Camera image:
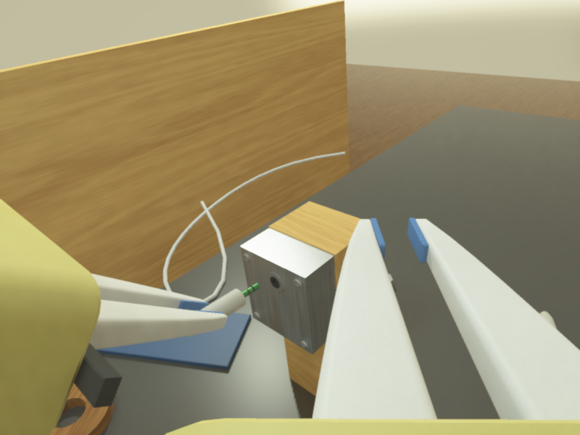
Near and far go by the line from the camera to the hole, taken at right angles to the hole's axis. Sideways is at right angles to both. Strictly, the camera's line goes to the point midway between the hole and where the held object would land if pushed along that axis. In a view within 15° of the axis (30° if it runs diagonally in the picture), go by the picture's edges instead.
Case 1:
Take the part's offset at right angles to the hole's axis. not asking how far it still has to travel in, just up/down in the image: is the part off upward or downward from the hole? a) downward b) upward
b
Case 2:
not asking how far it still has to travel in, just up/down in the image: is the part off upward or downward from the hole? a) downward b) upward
b
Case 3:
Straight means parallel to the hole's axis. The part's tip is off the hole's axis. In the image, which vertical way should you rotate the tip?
Up
